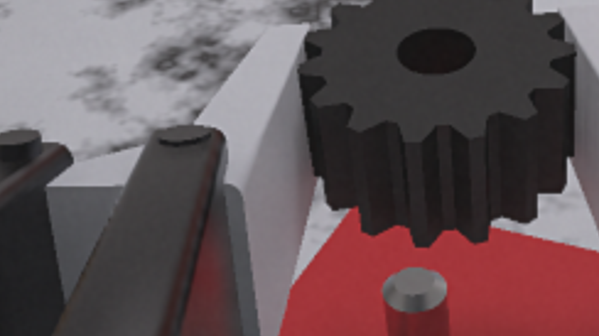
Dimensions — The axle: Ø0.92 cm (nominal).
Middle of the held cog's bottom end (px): [442, 154]
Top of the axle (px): [413, 280]

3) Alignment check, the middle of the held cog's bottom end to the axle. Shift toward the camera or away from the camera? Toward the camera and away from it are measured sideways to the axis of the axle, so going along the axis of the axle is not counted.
Away

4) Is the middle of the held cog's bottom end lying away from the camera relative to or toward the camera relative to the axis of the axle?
Toward

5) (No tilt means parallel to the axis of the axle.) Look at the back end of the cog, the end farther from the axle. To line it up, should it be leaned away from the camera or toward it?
Away

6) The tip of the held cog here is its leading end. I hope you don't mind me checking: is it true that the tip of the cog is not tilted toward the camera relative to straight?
Yes
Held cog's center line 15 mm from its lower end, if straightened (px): [436, 56]
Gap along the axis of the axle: 24 mm
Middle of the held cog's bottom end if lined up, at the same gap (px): [401, 150]
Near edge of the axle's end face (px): [414, 294]

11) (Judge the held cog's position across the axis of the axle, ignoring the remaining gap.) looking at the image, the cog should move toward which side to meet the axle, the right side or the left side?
the left side
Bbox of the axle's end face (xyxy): [393, 267, 433, 295]
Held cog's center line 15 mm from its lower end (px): [436, 60]
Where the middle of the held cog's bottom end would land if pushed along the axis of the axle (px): [452, 285]
